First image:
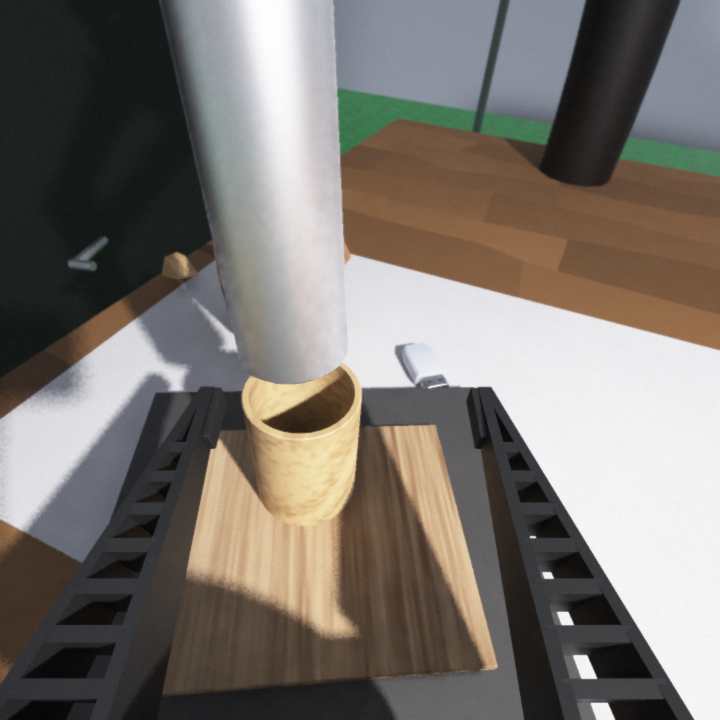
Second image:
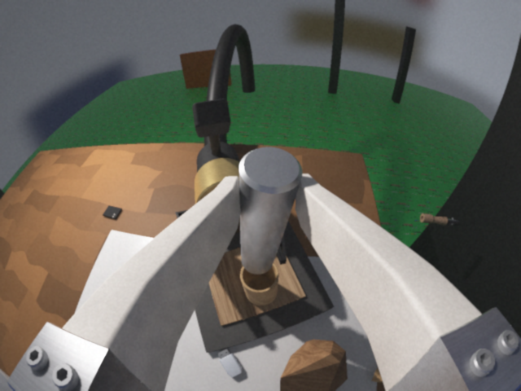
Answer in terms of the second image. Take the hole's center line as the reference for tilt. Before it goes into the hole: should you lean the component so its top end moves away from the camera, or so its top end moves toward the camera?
away

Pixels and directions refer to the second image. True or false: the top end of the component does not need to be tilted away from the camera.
False

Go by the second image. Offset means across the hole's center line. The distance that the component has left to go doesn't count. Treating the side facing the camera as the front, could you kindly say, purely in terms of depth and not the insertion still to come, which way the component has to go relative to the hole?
Toward the front

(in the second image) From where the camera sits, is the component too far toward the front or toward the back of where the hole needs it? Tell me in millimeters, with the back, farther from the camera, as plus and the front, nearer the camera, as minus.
+6 mm

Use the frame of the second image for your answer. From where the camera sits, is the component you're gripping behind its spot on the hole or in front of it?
Behind

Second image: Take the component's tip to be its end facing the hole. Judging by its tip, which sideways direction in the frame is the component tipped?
Left

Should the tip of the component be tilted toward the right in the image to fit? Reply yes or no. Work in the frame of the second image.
yes

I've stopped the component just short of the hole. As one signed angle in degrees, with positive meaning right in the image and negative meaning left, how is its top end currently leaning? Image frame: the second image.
5°
